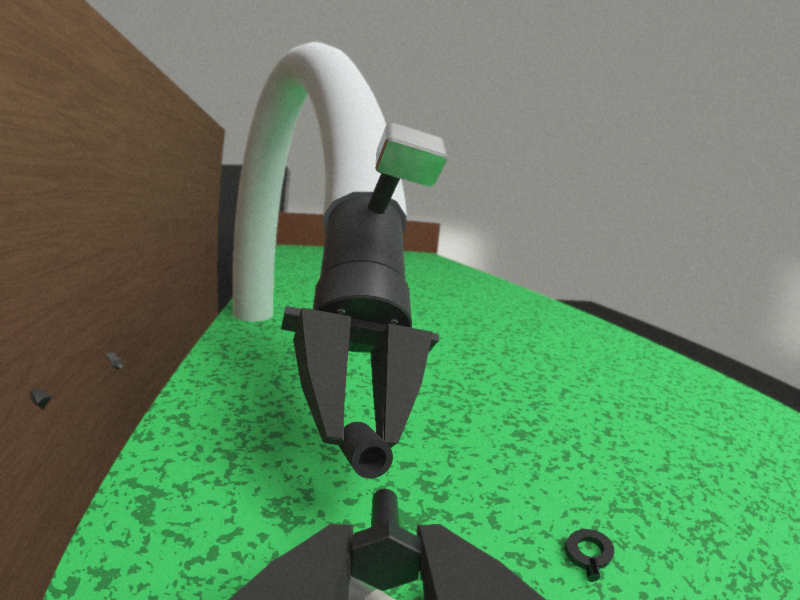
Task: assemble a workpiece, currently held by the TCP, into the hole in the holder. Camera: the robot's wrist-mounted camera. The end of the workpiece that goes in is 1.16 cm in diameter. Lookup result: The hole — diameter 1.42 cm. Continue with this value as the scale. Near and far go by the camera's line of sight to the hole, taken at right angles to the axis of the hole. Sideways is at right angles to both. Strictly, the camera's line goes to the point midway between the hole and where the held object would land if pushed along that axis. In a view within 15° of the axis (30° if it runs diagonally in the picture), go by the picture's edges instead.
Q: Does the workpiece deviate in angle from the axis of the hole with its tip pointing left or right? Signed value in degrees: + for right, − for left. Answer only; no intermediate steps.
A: +17
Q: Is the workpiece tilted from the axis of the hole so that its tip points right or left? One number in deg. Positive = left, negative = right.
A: -17
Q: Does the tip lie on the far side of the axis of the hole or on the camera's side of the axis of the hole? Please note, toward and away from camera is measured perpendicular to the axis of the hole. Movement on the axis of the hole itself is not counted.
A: far side
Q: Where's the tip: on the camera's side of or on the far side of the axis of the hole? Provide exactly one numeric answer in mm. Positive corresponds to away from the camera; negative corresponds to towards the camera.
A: +10.5
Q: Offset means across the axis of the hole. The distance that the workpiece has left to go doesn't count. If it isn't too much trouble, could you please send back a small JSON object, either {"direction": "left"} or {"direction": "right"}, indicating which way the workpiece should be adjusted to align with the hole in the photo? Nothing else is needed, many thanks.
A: {"direction": "right"}
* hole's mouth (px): [372, 459]
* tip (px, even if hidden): [384, 498]
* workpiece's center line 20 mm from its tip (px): [385, 521]
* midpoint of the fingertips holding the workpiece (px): [385, 536]
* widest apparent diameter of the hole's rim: 28 px
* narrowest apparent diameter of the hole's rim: 25 px
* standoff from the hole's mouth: 18.2 mm
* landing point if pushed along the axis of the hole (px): [372, 481]
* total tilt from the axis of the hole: 20°
